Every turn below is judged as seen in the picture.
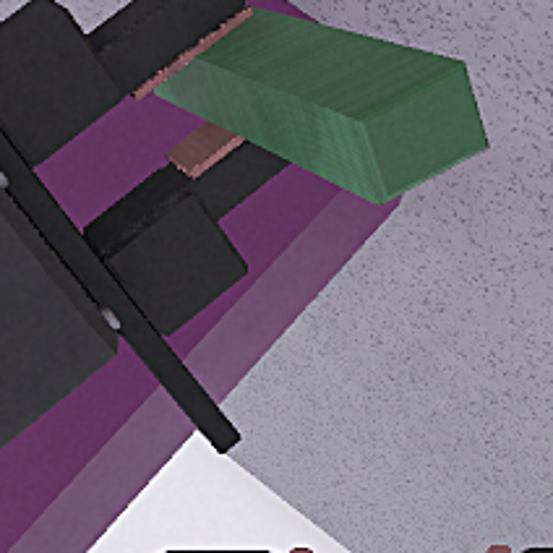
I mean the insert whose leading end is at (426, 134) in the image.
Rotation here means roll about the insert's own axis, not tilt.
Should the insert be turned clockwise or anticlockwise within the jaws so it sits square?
Anticlockwise
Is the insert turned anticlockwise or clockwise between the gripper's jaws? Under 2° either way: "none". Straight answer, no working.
Clockwise
